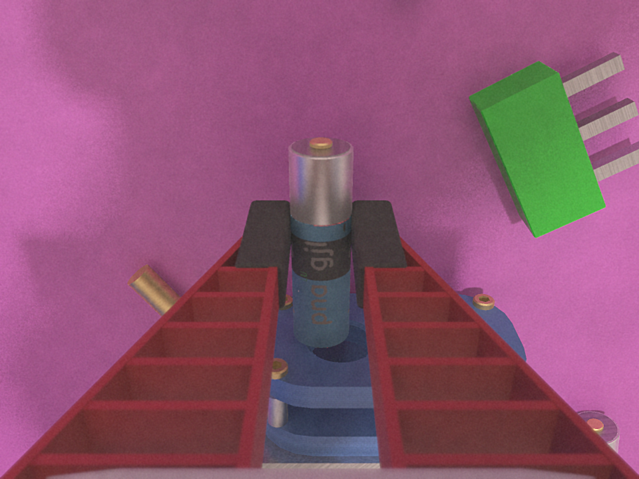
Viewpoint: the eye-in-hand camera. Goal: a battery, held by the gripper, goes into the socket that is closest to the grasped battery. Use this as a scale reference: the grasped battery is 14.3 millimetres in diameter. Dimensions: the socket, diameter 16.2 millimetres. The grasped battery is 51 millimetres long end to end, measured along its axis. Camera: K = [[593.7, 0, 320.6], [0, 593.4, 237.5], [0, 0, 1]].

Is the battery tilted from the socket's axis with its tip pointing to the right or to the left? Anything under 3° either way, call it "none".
none
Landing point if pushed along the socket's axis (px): (321, 332)
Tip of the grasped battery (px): (321, 331)
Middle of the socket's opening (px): (340, 339)

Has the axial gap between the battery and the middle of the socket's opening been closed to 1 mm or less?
Yes
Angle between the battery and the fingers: 90°
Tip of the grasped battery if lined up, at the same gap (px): (340, 339)
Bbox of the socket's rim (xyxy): [309, 321, 372, 360]
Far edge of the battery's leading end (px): (321, 315)
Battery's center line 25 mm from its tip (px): (321, 246)
